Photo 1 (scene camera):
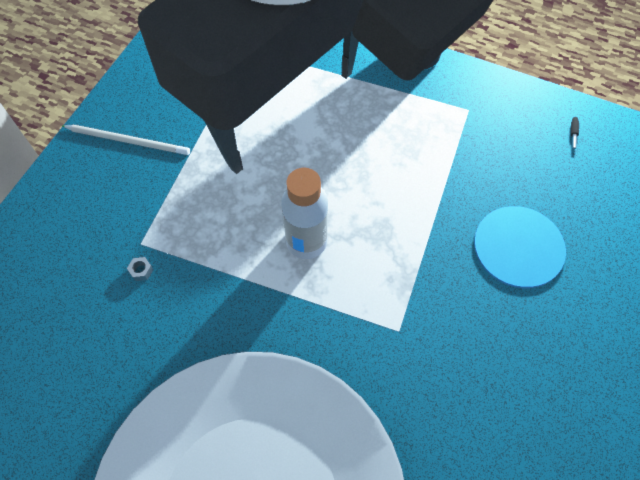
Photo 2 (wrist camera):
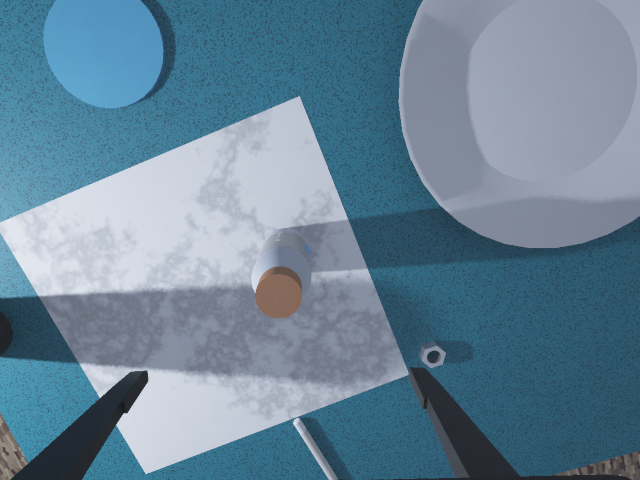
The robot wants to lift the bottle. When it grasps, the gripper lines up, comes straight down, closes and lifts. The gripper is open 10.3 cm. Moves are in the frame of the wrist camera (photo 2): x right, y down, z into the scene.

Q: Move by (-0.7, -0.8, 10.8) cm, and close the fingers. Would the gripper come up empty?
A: Yes

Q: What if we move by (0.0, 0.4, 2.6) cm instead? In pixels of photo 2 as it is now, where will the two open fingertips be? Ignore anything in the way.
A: (172, 364) and (396, 362)

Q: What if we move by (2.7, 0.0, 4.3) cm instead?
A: (237, 347) and (443, 345)

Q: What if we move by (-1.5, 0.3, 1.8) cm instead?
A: (130, 369) and (365, 366)

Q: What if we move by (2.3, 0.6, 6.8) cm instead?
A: (240, 346) and (423, 344)

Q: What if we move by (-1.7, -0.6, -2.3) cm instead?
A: (70, 379) and (374, 375)

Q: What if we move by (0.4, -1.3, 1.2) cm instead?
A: (170, 335) and (412, 332)

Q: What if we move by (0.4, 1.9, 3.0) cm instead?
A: (182, 395) and (402, 392)

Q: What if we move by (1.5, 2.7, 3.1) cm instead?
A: (207, 412) and (425, 408)
